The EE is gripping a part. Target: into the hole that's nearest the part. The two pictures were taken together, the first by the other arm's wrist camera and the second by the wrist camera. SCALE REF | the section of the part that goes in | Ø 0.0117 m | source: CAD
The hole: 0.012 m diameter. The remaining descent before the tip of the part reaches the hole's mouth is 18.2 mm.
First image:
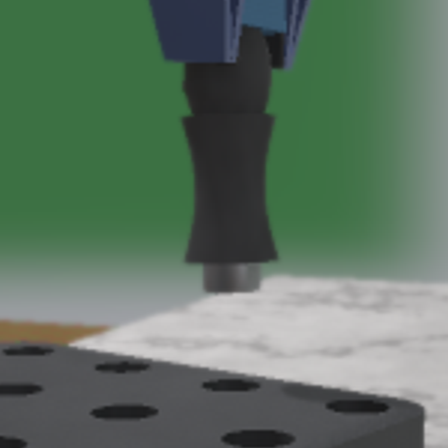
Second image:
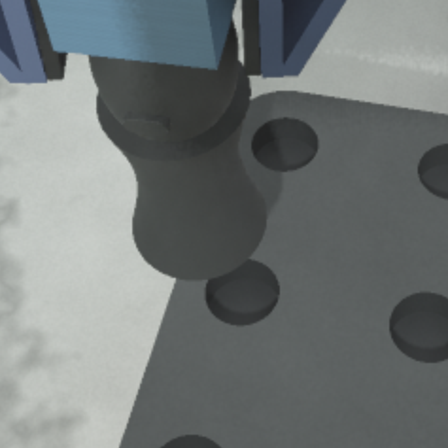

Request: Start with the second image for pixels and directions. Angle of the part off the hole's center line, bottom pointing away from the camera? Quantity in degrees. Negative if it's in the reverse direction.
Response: 3

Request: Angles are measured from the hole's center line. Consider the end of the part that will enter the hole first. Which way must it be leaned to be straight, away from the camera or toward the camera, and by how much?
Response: Toward the camera, 3°

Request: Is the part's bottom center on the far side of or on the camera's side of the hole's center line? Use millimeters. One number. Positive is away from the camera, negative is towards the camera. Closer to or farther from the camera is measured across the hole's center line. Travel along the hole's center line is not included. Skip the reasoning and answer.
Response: -1

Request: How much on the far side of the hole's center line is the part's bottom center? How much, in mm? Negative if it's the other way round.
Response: -1

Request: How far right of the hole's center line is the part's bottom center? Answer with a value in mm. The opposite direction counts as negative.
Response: -5

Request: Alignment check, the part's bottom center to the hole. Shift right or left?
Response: Right

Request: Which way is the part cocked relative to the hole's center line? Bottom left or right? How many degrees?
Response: 1 deg right

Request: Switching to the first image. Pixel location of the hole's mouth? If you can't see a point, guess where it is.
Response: (231, 385)

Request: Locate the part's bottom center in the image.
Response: (232, 291)

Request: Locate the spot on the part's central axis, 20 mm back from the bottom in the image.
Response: (230, 192)

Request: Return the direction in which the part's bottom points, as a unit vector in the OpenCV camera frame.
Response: [0.02, 1.00, -0.01]

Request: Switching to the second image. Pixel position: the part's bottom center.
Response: (204, 240)

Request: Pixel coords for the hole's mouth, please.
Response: (242, 291)

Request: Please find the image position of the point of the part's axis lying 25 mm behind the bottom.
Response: (183, 142)

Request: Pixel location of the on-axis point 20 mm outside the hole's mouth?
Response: (233, 220)

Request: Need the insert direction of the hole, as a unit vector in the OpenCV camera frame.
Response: [0.04, 0.72, 0.70]

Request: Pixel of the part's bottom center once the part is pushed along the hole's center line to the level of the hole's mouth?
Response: (214, 304)

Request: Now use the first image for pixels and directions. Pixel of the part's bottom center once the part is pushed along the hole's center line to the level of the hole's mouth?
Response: (230, 380)
